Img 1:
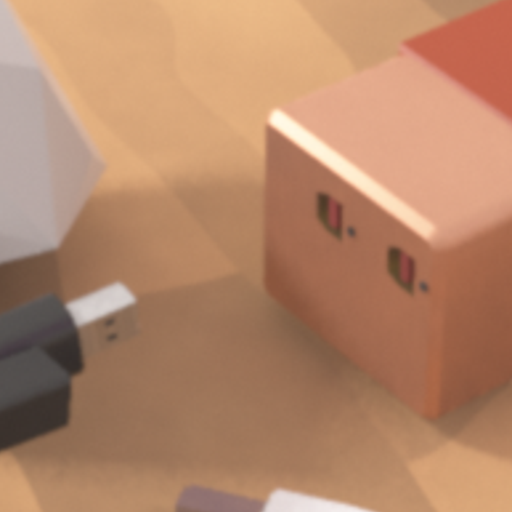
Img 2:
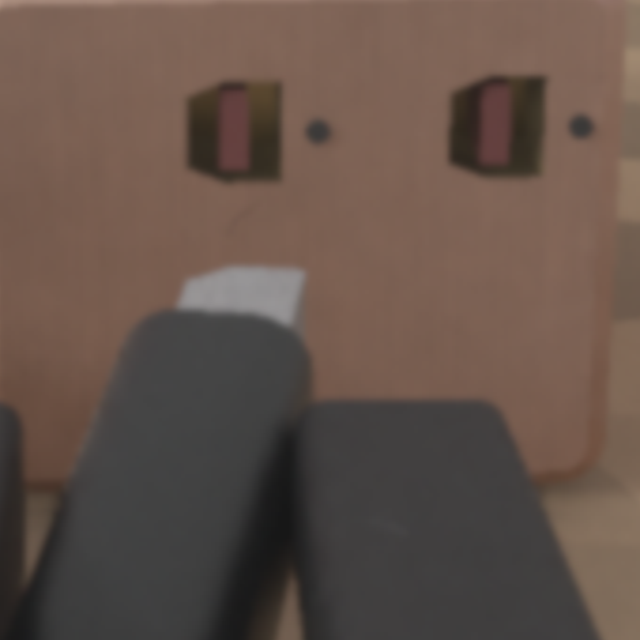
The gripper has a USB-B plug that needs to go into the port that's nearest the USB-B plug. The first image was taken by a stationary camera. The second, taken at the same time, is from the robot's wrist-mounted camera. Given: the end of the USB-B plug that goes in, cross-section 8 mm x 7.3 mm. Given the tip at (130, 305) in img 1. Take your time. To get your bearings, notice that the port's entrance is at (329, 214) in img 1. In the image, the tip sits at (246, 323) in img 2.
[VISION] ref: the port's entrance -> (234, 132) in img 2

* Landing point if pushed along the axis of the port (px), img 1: (329, 214)

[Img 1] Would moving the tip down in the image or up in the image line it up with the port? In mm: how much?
0 mm
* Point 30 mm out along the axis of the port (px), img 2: (241, 249)

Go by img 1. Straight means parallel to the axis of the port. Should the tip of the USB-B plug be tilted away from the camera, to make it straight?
Yes

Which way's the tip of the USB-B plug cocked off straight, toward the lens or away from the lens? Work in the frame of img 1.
Toward
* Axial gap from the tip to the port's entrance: 45 mm
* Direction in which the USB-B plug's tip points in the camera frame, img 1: [0.84, -0.35, 0.41]
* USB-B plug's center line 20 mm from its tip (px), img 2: (196, 486)
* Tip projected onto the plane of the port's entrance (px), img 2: (234, 133)
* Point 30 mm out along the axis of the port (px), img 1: (198, 274)
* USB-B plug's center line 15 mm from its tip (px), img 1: (53, 338)
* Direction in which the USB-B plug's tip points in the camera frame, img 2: [0.16, -0.50, 0.85]

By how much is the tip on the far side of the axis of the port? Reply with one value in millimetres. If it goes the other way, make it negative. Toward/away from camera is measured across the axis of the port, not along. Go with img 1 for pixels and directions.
0

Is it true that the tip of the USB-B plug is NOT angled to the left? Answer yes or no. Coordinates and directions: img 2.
yes

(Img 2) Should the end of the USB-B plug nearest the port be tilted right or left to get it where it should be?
left
